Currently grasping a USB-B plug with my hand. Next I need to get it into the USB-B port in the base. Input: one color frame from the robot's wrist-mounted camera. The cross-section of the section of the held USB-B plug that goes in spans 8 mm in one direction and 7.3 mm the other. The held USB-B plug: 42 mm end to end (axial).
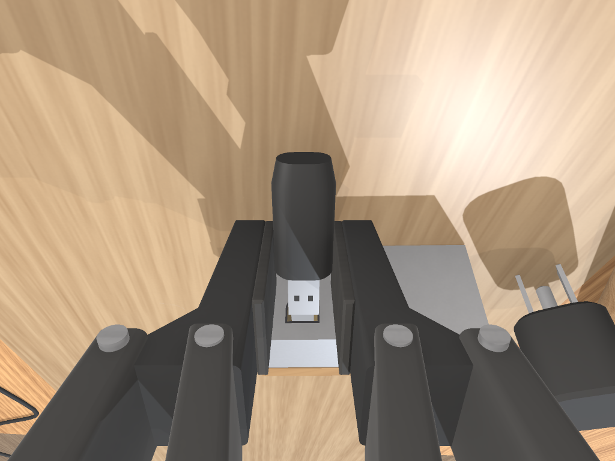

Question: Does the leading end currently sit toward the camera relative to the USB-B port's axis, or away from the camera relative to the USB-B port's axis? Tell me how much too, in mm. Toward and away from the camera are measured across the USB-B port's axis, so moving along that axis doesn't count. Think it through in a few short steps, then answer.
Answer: Leading end at (303, 306), USB-B port at (302, 308)
Gap along the axis ≈ 3.7 mm
Pushed straight in, it lands at (304, 313)
Its miss has a component of 4.5 px toward the camera
Scale that way ≈ 3.17 px/mm
Offset = 4.5 / 3.17 = 1.4 mm
Final answer: toward, 1.4 mm

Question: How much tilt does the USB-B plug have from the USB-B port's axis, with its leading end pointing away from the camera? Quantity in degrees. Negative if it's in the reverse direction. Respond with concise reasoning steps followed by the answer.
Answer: If it were straight, the USB-B plug would be seen about 29° from end-on
It's seen about 51° from end-on
Its back end leans 51 - 29 = 22° away from the camera, so its leading end points toward the camera
Final answer: -22

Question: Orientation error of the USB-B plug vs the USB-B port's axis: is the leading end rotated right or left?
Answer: left

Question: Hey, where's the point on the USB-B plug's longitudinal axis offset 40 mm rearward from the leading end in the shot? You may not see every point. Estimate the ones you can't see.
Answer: (303, 168)

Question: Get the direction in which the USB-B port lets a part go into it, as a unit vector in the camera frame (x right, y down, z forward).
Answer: [0.03, 0.63, 0.77]

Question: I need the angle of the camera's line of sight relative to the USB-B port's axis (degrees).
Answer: 29°
